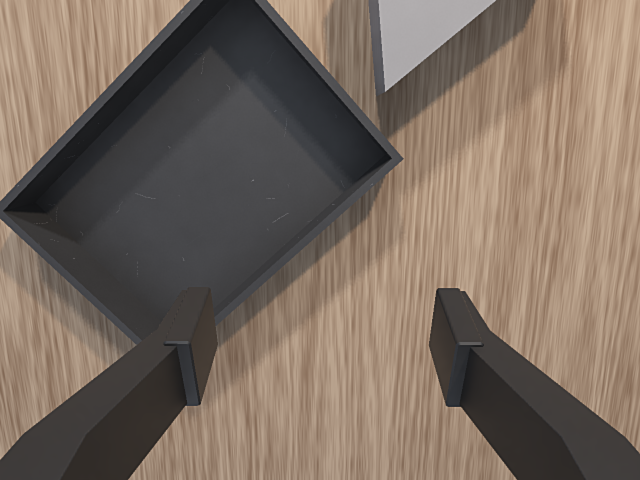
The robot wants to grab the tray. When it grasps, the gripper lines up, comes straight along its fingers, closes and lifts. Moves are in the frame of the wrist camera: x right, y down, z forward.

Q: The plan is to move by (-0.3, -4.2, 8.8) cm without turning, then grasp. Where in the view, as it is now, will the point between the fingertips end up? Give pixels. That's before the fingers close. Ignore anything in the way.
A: (315, 204)

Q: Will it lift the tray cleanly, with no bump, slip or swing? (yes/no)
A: no

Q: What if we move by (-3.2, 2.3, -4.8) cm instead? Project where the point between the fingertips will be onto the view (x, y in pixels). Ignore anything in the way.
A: (175, 458)

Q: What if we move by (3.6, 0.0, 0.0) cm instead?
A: (438, 317)

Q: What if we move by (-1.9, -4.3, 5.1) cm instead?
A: (276, 195)
